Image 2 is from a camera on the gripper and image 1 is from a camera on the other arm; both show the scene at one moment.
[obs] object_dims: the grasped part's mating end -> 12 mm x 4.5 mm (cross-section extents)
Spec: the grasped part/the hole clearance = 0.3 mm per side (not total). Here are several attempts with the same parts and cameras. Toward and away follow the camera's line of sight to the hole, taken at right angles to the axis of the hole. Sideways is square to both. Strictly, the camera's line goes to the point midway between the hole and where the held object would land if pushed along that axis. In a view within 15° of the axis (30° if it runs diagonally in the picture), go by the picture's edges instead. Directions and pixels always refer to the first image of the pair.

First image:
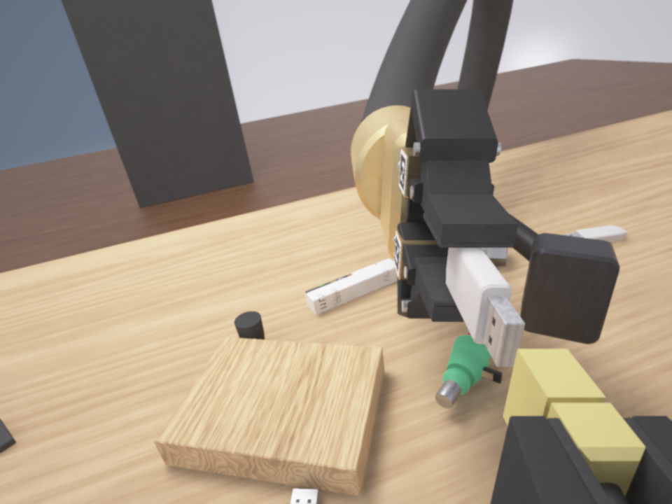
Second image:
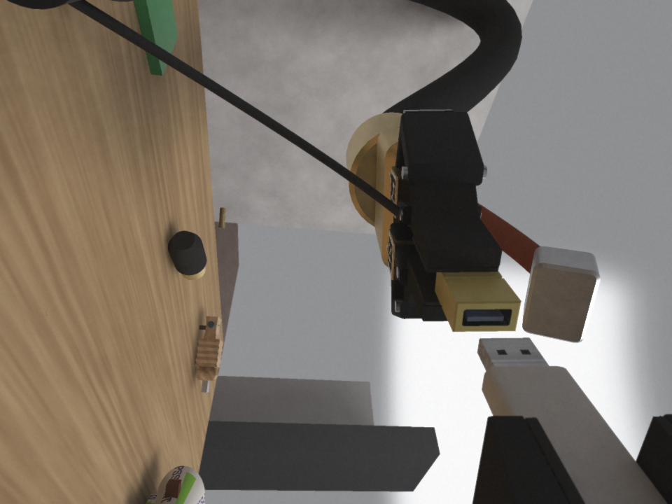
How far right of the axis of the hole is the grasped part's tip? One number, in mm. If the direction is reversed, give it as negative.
0.0
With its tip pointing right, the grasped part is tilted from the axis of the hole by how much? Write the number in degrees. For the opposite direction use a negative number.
0
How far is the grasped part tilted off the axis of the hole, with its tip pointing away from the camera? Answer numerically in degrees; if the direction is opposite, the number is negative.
0
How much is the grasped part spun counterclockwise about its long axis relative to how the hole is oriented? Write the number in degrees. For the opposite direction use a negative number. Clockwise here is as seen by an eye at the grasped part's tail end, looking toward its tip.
0
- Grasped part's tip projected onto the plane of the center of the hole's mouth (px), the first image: (532, 382)
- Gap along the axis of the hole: 11.8 mm

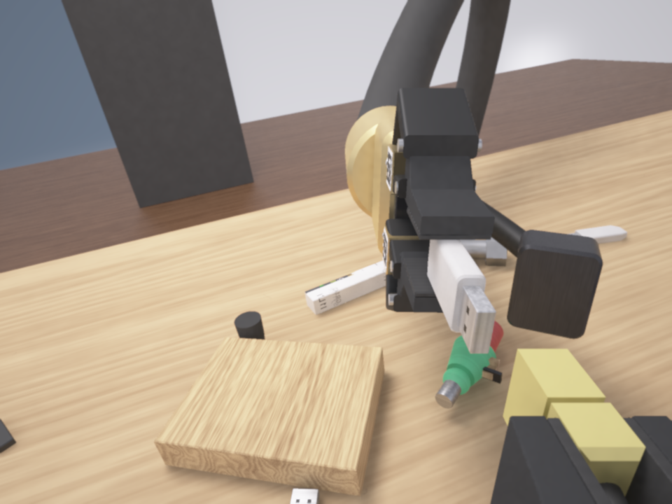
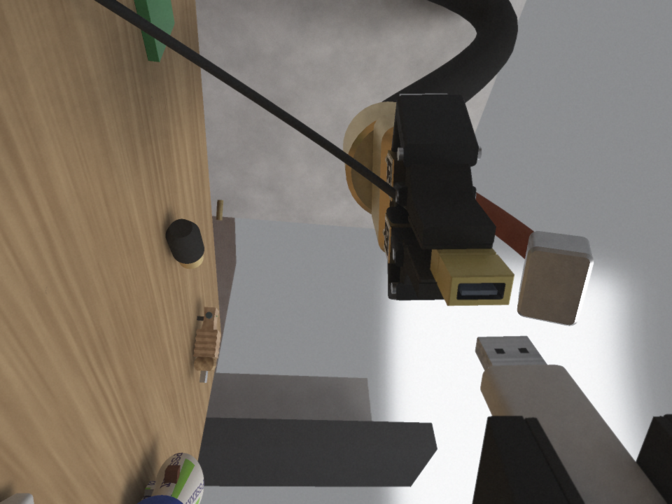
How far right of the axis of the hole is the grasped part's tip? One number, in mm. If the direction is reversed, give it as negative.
-3.9
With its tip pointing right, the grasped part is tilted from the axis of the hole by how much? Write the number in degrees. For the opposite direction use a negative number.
0
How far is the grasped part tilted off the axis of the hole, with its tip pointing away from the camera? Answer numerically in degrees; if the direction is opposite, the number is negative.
1
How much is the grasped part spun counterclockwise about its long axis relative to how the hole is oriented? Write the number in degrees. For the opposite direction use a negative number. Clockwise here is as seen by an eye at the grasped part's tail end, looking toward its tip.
0
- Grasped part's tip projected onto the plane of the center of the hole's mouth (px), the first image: (509, 382)
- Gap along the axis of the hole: 16.4 mm

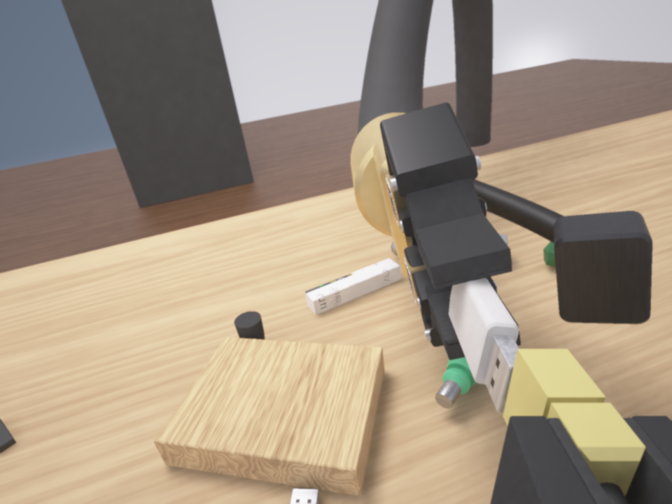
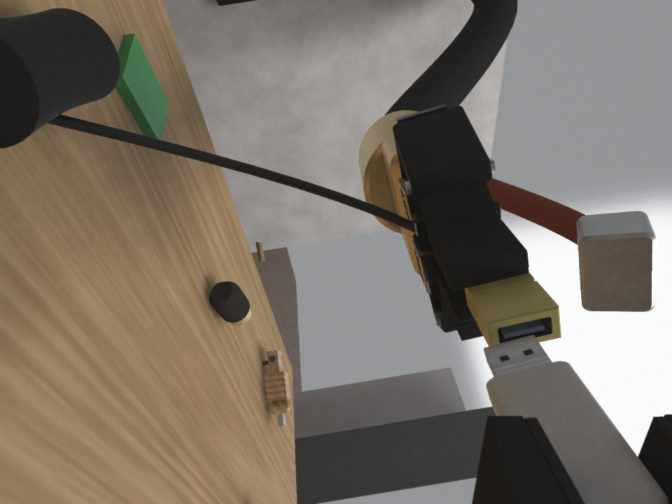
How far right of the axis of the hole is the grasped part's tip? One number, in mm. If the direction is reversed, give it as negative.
-4.1
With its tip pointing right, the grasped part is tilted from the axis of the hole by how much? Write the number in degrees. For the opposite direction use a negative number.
-1
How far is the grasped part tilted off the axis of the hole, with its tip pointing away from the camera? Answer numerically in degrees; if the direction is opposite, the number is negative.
-2
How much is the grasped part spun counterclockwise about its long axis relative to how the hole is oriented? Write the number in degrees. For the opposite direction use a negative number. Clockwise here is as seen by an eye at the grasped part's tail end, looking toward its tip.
4
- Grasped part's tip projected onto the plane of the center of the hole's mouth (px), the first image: (519, 400)
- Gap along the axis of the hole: 2.6 mm
